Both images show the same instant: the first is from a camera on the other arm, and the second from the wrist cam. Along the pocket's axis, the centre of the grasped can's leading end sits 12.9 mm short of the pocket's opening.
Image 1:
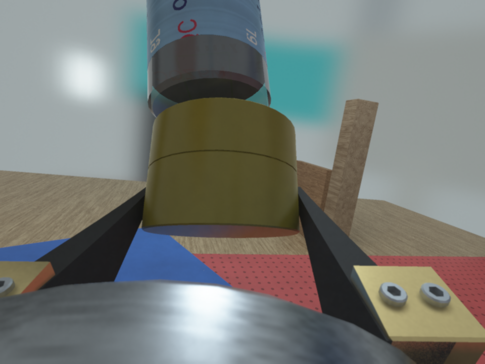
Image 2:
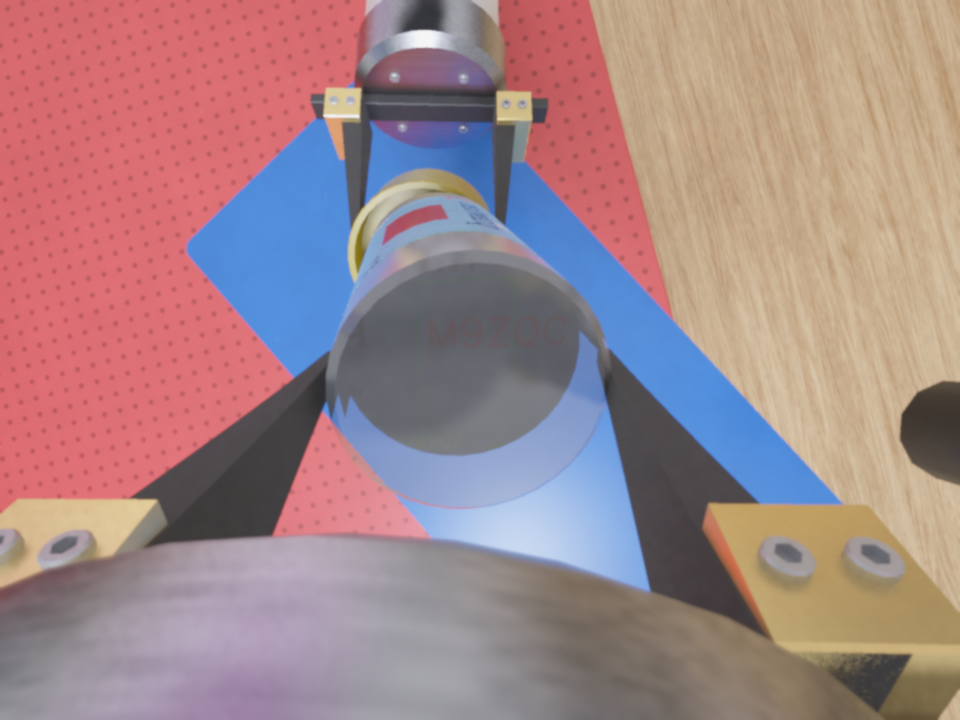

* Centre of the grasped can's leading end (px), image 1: (211,111)
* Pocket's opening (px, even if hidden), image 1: (225,136)
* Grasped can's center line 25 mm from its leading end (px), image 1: (208,66)
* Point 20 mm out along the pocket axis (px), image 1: (226,100)
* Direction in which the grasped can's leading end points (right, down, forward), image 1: [0.09, 0.97, -0.21]
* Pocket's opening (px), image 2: (424,260)
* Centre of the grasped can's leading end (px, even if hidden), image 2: (439,266)
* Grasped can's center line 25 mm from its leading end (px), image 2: (443,281)
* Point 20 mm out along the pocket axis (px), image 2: (421,273)
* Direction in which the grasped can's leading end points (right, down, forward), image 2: [-0.13, -0.39, 0.91]
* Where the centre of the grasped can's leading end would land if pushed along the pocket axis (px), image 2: (440,258)
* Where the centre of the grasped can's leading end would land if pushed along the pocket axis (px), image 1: (210,135)
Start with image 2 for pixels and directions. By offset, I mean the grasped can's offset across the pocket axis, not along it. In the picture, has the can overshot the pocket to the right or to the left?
It has overshot to the right.
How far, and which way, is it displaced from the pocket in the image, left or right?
6.8 mm right
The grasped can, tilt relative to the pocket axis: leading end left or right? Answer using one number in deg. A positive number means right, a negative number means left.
-5
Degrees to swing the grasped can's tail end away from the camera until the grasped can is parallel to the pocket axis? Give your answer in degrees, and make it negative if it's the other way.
+4
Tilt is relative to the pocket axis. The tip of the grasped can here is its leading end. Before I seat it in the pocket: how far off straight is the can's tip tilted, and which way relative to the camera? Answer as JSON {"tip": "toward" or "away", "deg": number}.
{"tip": "away", "deg": 4}
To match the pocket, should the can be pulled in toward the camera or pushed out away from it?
Pushed out
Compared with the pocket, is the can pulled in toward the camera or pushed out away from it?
Pulled in
